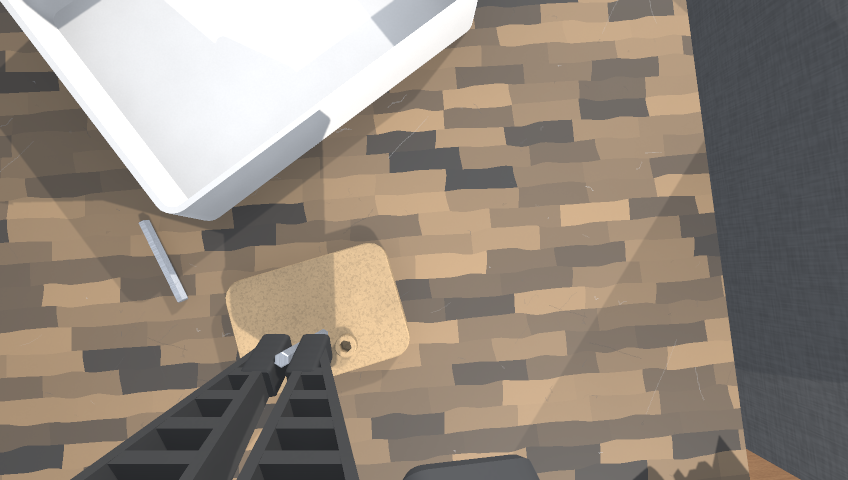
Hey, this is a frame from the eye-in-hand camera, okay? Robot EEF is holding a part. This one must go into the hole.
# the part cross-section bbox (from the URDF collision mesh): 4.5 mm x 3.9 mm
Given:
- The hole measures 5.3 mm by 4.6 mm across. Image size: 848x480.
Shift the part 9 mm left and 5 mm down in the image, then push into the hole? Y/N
No. That move goes the wrong way. Twist the part 17 degrees counterclockwise, as seen from its tail end. Move the part 9 mm right and 5 mm down in the image. Then guide it straight in.

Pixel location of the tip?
[323, 334]

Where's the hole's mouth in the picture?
[345, 346]

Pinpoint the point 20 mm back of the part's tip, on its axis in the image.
[305, 345]

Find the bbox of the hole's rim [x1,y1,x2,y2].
[339, 340, 351, 352]

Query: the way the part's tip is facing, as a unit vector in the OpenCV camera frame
[0.00, 0.10, 1.00]

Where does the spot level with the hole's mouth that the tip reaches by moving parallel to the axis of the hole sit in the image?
[324, 333]

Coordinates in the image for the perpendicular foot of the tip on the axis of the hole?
[344, 347]
